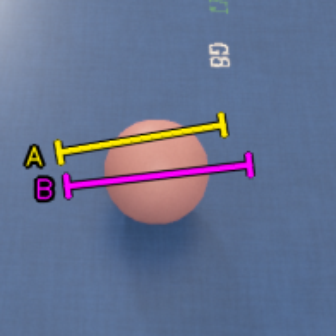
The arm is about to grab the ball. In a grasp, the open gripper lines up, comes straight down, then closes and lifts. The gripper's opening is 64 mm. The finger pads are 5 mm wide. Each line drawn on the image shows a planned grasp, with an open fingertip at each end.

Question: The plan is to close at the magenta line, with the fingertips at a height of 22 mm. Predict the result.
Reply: It's held firmly, and lifts cleanly.
